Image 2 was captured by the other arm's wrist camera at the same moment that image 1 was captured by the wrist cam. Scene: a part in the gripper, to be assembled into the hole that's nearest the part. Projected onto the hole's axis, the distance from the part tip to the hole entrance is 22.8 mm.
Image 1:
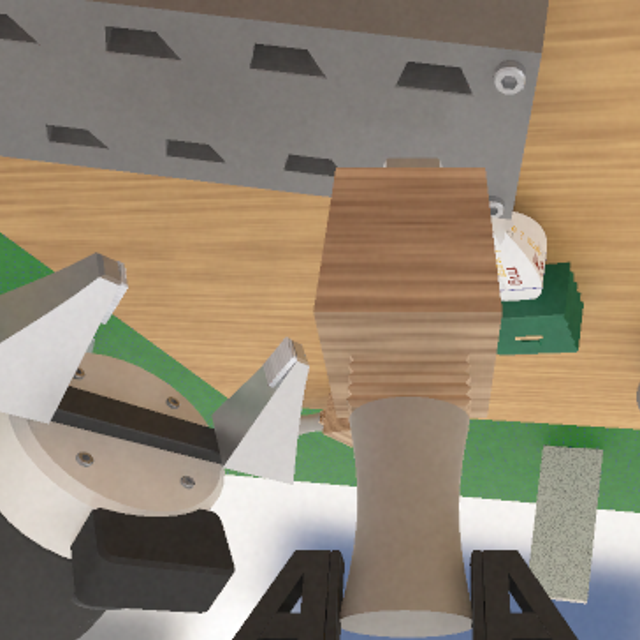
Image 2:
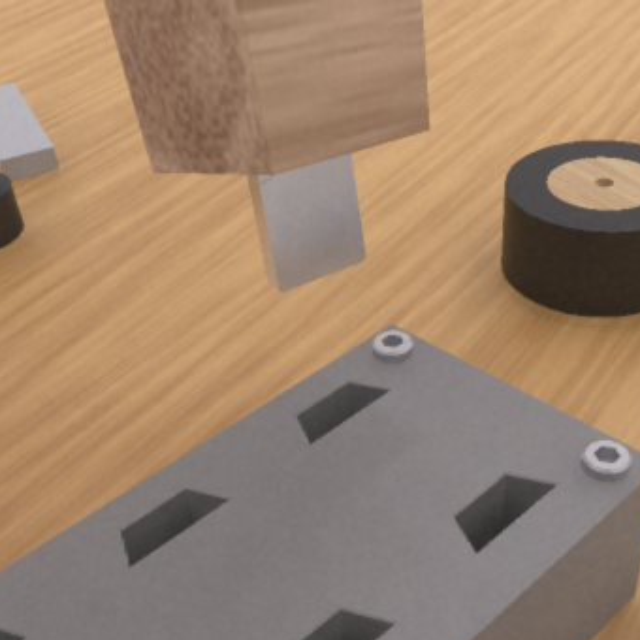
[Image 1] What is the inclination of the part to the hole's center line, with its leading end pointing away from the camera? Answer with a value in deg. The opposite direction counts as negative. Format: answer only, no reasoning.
+17
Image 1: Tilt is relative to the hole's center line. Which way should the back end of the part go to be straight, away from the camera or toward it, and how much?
Away from the camera, 17 degrees.
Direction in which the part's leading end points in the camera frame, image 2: [0.15, 0.90, 0.42]
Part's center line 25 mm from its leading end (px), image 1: (411, 263)
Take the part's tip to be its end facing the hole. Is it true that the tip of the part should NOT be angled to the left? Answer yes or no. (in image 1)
yes
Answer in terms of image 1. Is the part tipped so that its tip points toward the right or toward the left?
Its tip points toward the left.
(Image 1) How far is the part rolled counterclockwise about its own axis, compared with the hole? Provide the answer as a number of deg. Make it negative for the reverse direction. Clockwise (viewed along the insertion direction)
+1
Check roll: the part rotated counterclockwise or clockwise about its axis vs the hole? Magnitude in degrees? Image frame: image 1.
1 deg counterclockwise
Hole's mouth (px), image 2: (336, 406)
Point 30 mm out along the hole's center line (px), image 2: (319, 228)
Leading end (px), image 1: (413, 170)
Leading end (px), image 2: (310, 275)
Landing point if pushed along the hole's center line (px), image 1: (429, 71)
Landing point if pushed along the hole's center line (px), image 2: (324, 405)
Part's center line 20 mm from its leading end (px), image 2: (284, 121)
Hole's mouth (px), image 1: (433, 78)
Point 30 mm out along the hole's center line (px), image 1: (412, 208)
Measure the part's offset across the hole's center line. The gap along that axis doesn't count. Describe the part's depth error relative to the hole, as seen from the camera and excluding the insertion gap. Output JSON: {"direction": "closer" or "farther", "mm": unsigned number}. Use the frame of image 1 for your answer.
{"direction": "closer", "mm": 1.4}
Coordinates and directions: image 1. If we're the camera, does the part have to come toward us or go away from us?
away from us
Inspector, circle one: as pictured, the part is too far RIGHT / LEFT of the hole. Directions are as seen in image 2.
Left
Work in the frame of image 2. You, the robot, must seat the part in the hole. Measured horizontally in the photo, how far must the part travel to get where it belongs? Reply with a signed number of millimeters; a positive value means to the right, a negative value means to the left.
+1.7 mm
